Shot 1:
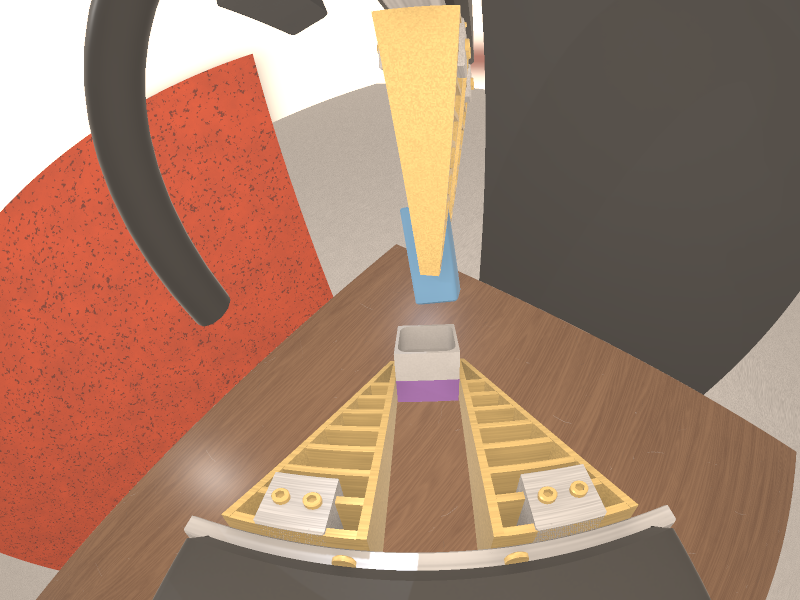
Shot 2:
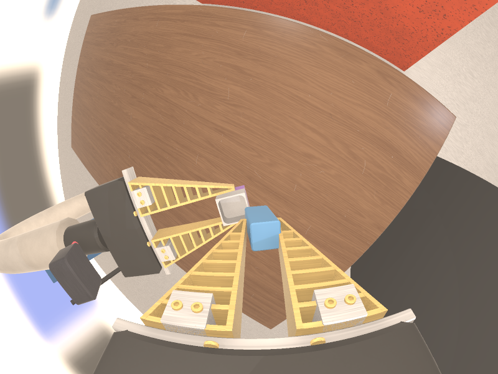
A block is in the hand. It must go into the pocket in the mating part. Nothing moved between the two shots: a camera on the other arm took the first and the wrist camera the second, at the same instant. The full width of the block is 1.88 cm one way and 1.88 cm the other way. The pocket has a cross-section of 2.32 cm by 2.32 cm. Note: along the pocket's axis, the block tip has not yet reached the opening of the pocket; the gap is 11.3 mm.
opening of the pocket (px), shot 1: [426, 337]
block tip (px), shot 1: [439, 297]
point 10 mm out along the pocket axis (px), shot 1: [425, 316]
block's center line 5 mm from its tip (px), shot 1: [437, 286]
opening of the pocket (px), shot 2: [233, 209]
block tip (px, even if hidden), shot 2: [256, 217]
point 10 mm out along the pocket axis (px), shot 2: [233, 214]
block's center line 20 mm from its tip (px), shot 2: [260, 225]
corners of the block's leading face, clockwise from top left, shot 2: [245, 207], [266, 206], [267, 226], [246, 228]
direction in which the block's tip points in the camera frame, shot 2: [-0.11, -0.13, 0.98]
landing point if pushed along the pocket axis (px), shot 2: [255, 211]
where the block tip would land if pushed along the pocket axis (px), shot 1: [439, 319]

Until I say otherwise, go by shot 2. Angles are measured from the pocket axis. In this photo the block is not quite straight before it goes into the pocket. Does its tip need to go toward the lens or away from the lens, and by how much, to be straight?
Toward the lens, 8°

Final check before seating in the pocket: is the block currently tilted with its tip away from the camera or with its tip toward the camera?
It is tilted with its tip 8° away from the camera.

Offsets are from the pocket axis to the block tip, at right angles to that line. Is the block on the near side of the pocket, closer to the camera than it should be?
No

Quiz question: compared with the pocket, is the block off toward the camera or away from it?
Away from it

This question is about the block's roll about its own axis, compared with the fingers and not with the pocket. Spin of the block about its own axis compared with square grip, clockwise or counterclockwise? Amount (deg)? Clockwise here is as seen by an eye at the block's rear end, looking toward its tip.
1° counterclockwise

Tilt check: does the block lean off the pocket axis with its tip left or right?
left

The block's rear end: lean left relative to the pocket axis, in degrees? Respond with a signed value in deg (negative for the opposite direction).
-3

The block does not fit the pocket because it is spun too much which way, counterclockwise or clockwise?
clockwise

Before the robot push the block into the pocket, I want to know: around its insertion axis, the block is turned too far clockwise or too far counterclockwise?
Too far clockwise
